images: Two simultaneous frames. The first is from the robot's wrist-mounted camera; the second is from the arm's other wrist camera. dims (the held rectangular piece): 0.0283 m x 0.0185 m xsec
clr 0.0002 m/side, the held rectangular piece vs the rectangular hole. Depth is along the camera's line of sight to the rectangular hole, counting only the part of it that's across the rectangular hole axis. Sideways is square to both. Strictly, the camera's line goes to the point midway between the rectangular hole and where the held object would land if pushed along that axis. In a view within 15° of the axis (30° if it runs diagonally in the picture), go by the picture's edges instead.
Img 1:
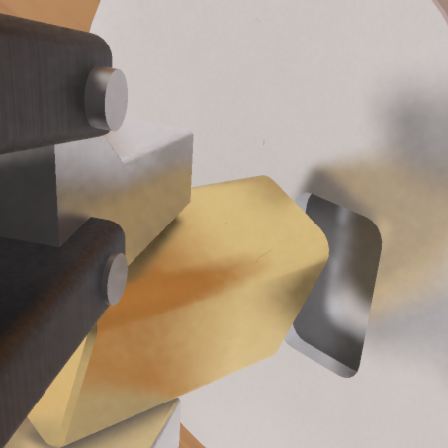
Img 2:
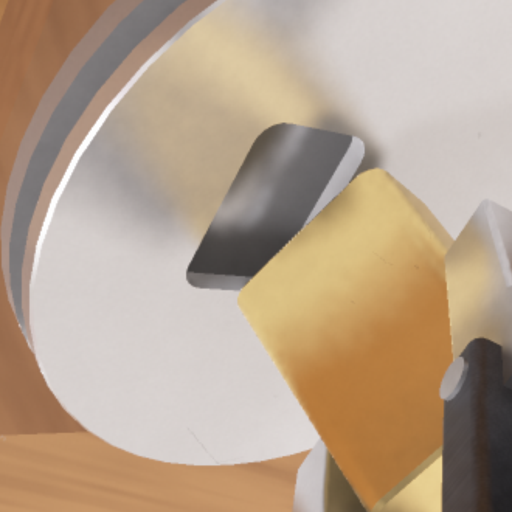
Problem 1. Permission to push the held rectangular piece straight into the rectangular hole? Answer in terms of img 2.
No. Twist the held rectangular piece 22 degrees counterclockwise, as seen from its tail end. Move the held rectangular piece 3.4 mm left and 7.3 mm toward the camera. Then guide it straight in.
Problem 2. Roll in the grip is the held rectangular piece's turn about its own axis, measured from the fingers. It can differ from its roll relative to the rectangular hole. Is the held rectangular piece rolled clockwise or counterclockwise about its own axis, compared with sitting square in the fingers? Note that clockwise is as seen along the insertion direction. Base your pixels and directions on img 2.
clockwise
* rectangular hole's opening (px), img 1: (325, 287)
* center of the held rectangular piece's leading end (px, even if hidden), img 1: (267, 270)
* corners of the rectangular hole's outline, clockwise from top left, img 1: (294, 185), (386, 225), (355, 385), (276, 338)
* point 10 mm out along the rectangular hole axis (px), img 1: (283, 303)
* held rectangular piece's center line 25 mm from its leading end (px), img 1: (136, 309)
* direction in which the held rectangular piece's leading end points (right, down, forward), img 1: [0.62, -0.29, 0.73]
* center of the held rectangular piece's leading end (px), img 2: (332, 253)
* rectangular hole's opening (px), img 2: (275, 214)
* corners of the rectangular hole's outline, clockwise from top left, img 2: (266, 118), (374, 140), (282, 293), (177, 286)
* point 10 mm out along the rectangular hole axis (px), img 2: (307, 261)
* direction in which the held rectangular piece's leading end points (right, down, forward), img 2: [-0.49, -0.72, 0.49]
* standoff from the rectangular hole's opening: 5.9 mm
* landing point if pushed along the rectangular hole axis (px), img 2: (313, 227)
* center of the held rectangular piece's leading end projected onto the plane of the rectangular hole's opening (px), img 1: (292, 262)
